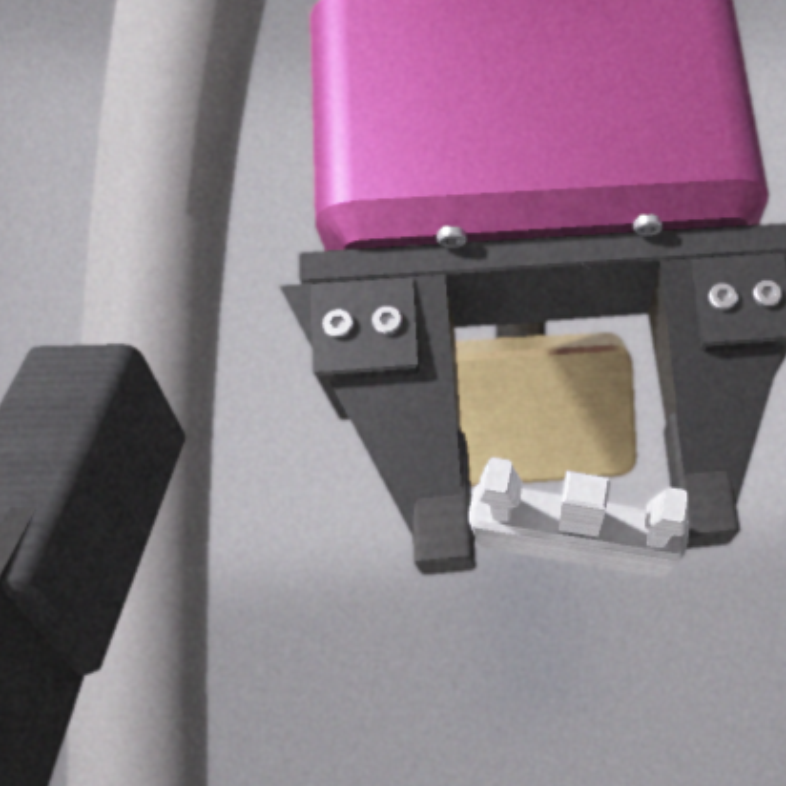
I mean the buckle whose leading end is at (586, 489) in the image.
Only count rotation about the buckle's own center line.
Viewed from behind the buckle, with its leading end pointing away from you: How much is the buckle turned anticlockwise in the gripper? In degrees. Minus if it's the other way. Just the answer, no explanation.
15

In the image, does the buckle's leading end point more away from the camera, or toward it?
toward
